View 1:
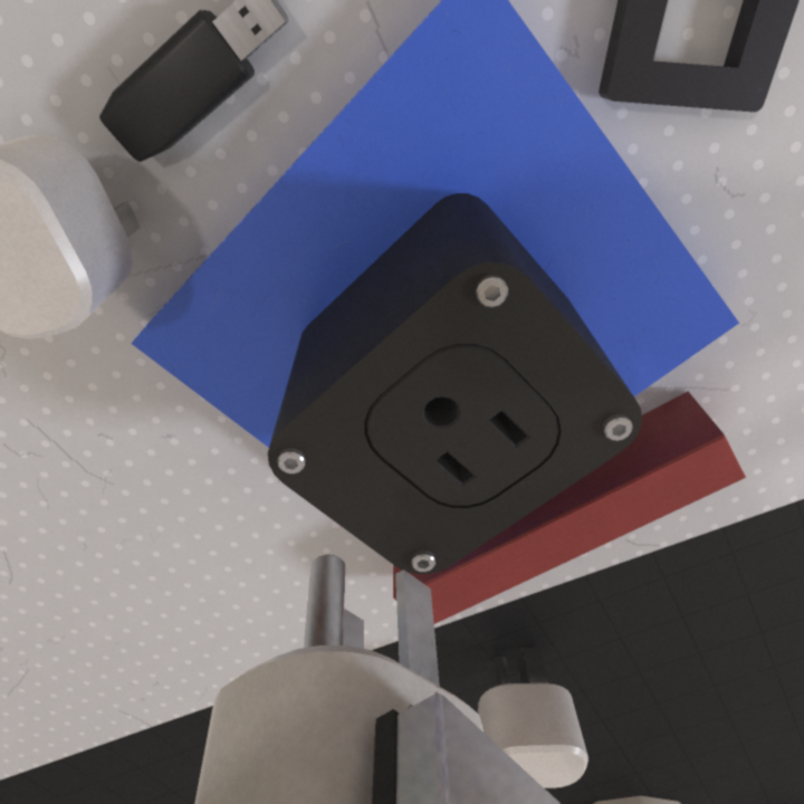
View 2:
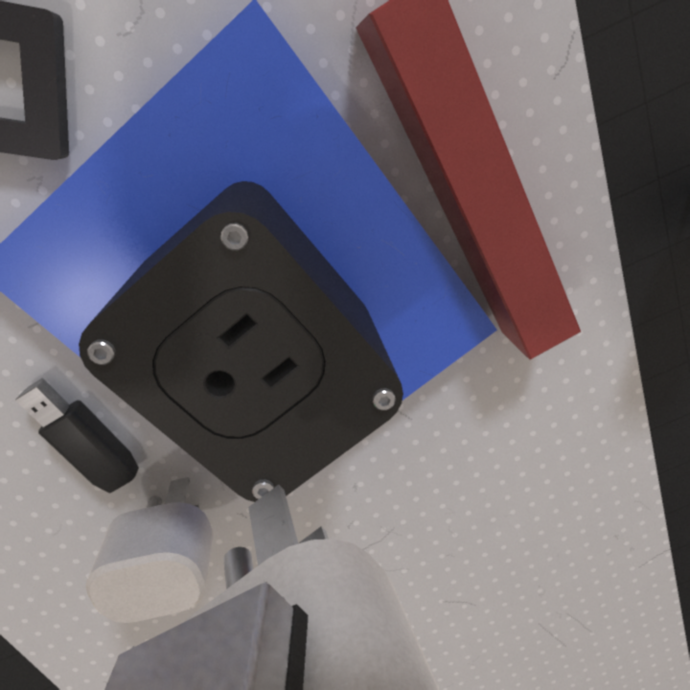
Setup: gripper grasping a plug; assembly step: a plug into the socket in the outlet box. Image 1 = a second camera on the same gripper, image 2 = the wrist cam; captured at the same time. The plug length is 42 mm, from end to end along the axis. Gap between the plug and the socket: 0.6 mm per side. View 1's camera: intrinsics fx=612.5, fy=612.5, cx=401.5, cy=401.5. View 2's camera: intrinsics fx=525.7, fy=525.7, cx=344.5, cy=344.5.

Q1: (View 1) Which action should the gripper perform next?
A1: Swing the plug's tail end 9° toward the camera, pivoting on its tip. Turn it 5° counterclockwise, as seen from its tail end. Shift the plug 18 mm right and 5 mm toward the camera. Then guide it straight in.
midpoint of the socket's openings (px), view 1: (463, 432)
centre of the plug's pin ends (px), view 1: (356, 581)
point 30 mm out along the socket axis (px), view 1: (486, 556)
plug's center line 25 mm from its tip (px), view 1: (353, 774)
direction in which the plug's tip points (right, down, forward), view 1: [-0.04, -0.64, 0.76]
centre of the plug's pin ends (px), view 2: (264, 535)
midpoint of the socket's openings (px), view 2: (240, 367)
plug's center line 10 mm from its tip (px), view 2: (273, 580)
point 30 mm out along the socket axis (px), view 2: (228, 453)
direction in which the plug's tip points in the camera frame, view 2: [-0.27, -0.38, 0.88]
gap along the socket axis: 29 mm
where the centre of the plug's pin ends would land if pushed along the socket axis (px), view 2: (267, 440)
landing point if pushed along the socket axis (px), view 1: (363, 460)
